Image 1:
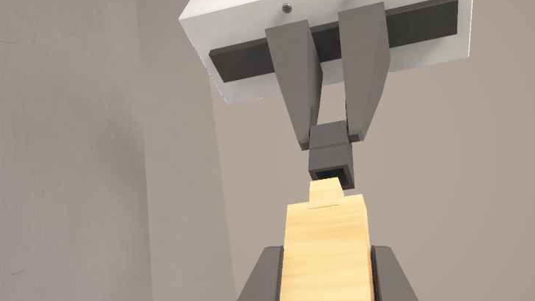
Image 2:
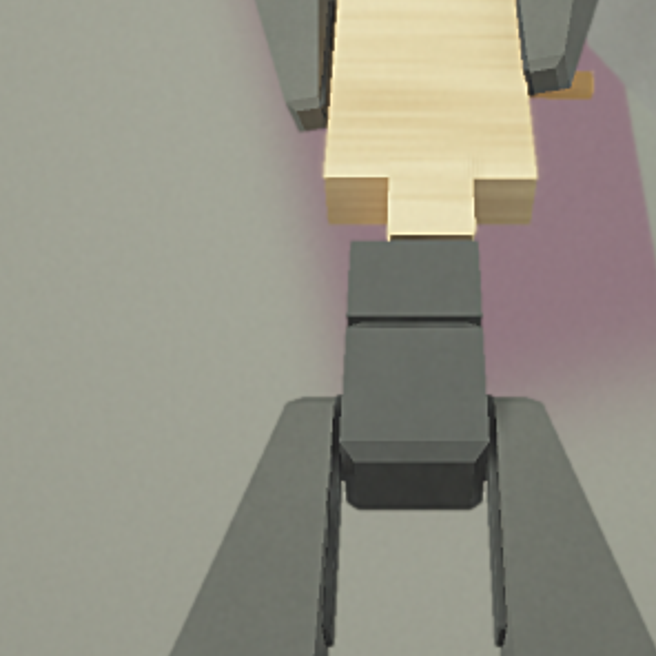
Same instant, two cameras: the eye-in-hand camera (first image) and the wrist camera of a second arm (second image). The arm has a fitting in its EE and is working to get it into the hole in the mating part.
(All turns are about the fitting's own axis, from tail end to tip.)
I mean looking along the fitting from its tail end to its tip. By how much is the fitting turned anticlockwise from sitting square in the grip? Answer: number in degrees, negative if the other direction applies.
14
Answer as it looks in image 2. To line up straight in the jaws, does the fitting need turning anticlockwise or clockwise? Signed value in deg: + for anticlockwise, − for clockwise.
14
